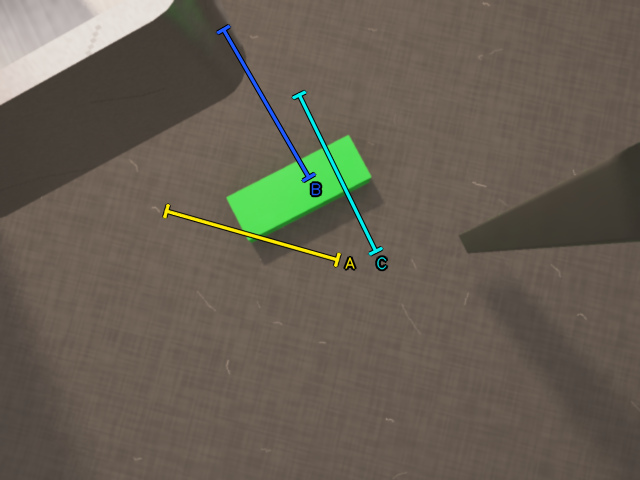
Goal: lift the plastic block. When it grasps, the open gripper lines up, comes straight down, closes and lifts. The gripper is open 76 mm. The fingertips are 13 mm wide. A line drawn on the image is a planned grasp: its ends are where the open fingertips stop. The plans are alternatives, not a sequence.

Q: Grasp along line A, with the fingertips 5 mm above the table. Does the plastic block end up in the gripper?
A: No

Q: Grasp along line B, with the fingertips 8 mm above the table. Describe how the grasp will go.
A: A finger hits the plastic block on the way in.

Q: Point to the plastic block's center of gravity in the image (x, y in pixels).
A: (299, 189)
